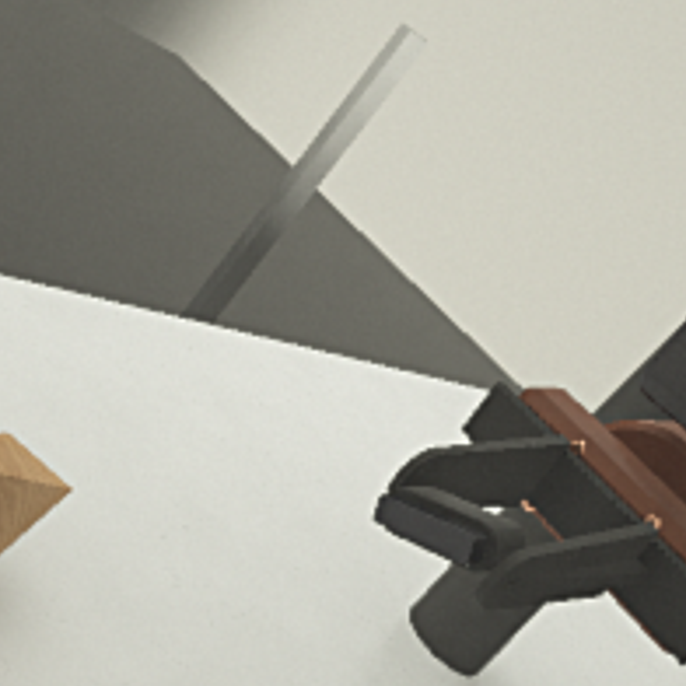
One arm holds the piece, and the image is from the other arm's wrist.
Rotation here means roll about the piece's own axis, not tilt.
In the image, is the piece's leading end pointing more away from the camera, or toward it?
toward
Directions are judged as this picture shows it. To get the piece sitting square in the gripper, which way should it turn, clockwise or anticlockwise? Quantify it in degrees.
clockwise, 25°
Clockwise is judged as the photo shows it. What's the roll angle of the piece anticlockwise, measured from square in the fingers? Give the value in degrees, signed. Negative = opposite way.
+25
